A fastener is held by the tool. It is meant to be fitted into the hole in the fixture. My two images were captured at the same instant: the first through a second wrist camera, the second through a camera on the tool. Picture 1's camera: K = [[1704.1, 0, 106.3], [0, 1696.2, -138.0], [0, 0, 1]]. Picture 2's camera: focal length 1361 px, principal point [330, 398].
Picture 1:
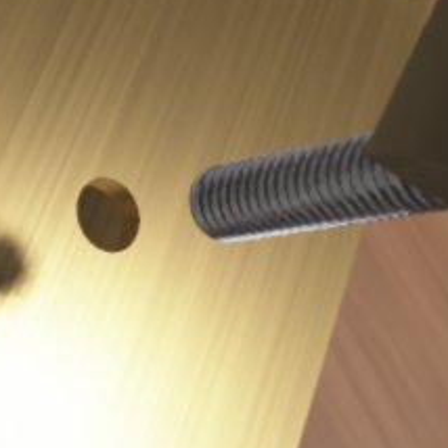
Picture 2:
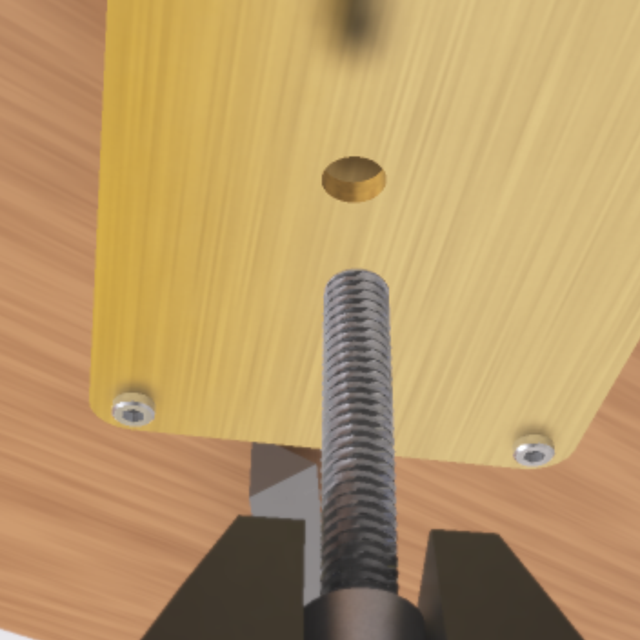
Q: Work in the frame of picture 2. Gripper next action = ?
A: Swing the fastener's back end 8° farther from the camera, pivoting on its leading end. Shift the fastener 3 mm farther from the camera. Then push it straight in.
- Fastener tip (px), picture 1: [219, 203]
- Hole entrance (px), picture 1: [108, 214]
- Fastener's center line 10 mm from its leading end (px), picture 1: [298, 189]
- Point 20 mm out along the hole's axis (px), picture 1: [252, 156]
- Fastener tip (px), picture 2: [356, 290]
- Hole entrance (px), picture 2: [354, 180]
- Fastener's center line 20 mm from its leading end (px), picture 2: [358, 459]
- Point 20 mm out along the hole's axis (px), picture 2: [354, 340]
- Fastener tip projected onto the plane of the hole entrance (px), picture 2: [355, 156]
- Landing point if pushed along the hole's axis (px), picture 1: [99, 248]
